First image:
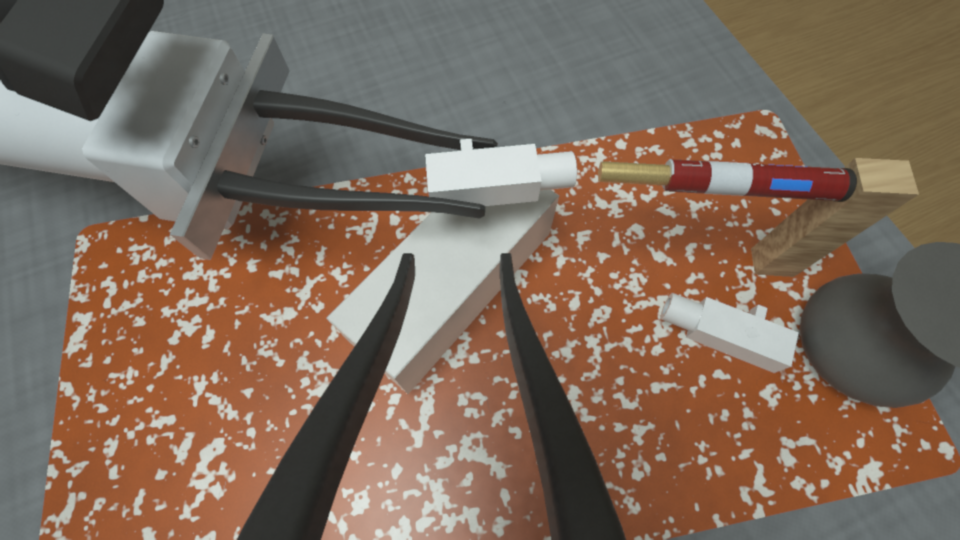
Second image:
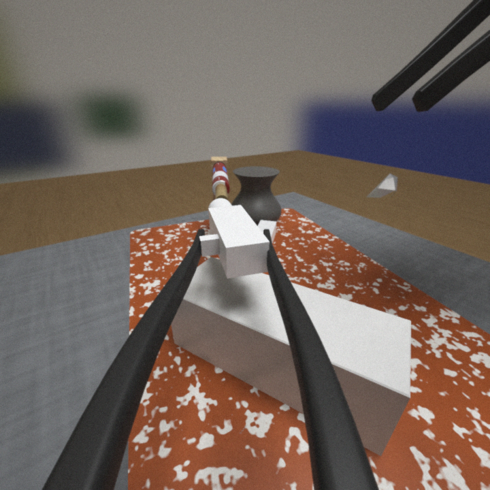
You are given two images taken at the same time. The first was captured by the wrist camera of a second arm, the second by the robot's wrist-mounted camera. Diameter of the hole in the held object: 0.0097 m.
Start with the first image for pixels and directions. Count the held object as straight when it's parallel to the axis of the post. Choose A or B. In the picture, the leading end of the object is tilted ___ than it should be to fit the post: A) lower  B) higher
B

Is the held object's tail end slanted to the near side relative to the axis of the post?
Yes

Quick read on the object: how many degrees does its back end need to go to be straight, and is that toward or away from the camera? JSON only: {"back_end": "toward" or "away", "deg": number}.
{"back_end": "away", "deg": 6}

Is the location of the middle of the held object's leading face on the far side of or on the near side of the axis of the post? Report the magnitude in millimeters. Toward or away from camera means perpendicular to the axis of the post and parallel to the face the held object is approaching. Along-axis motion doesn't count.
Far side, 2 mm

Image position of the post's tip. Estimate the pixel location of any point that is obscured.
(600, 171)

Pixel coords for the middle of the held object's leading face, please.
(572, 169)

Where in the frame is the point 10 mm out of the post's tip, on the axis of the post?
(577, 170)

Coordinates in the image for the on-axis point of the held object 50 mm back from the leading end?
(461, 180)

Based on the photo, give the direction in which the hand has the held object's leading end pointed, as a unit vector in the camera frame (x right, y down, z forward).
[0.99, -0.10, 0.02]

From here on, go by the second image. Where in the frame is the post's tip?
(221, 201)

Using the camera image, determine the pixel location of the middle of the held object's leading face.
(220, 209)

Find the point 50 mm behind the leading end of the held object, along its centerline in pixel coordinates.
(239, 245)

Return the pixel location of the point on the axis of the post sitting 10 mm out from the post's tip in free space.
(222, 206)

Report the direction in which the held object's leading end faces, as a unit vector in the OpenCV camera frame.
[-0.27, -0.46, 0.85]

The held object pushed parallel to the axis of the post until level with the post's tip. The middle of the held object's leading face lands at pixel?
(219, 203)

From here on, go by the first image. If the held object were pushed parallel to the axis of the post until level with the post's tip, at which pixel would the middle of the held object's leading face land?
(599, 170)
